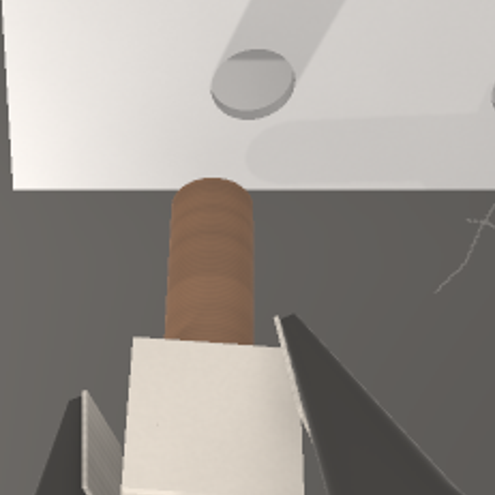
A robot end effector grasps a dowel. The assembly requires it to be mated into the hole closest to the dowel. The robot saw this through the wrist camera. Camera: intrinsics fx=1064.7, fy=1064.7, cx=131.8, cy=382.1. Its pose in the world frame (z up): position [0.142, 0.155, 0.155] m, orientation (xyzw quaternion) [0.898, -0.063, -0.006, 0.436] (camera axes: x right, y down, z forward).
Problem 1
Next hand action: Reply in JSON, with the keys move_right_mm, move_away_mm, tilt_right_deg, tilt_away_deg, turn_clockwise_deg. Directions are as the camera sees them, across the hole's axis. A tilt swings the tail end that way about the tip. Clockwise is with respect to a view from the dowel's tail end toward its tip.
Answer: {"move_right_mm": 9.3, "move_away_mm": -12.6, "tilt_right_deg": 6, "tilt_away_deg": -1, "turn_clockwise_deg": 0}

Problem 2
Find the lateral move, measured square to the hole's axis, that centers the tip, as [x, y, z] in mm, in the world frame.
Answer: [8.2, 13.3, 0.0]

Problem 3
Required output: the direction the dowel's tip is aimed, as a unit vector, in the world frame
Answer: [0.11, 0.03, -0.99]

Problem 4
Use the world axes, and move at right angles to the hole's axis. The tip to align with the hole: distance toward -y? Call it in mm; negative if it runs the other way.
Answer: -13.3

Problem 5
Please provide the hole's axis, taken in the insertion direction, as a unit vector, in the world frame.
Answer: [0.00, 0.00, -1.00]
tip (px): x=212, y=207
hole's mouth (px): x=252, y=85
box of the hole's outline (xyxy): [210, 49, 295, 119]
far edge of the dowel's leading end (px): x=217, y=235
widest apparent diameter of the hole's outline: 86 px
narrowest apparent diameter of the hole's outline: 69 px
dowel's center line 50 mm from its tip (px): x=205, y=479
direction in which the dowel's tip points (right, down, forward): [0.06, -0.81, 0.58]
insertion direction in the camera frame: [-0.04, -0.78, 0.62]
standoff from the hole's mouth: 12.0 mm
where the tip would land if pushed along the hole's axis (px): x=205, y=158
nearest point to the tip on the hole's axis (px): x=262, y=134
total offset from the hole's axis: 15.6 mm
